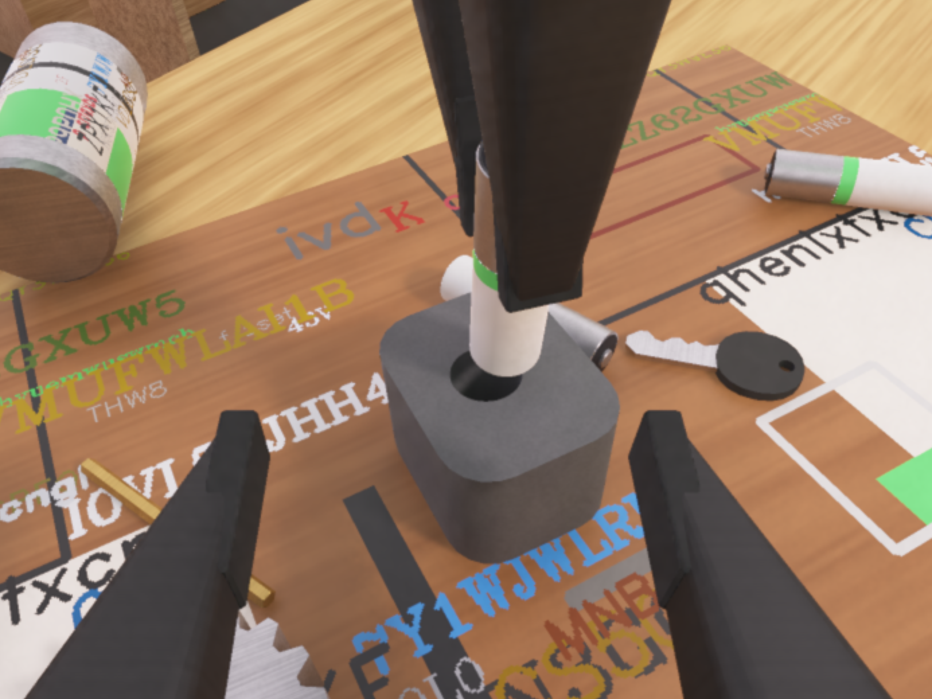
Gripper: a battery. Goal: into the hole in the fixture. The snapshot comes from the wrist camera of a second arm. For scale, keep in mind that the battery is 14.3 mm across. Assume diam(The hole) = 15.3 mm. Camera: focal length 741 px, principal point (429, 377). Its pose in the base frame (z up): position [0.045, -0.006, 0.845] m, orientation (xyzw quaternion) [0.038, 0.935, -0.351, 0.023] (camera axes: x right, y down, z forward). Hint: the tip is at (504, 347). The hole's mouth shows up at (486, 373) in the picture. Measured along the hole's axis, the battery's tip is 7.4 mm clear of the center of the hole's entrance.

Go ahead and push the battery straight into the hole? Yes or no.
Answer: No. Swing the battery's upper end 3° left and 9° to the far side, pivoting on its tip. Move the battery 3.9 mm left and 0.5 mm to the near side. Then slide it straight in.
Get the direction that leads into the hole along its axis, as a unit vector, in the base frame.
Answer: [0.00, 0.00, -1.00]
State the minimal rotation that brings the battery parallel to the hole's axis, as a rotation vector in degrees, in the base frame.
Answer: [9, 2, 0]
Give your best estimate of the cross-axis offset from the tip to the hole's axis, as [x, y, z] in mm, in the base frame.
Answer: [3.9, 0.1, 0.0]
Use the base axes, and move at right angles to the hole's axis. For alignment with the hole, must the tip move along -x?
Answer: No
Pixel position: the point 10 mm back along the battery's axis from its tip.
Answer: (508, 318)
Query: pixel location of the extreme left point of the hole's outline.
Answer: (449, 373)
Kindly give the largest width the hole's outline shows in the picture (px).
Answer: 73 px
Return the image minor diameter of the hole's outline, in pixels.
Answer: 54 px
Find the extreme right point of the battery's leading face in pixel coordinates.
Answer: (540, 348)
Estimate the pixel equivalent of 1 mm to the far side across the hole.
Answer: 3.6
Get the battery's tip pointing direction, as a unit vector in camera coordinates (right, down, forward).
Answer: [0.03, 0.53, 0.85]
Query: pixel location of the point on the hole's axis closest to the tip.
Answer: (485, 349)
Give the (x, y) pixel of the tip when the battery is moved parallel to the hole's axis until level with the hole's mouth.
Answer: (504, 371)
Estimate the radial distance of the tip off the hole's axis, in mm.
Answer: 3.9 mm
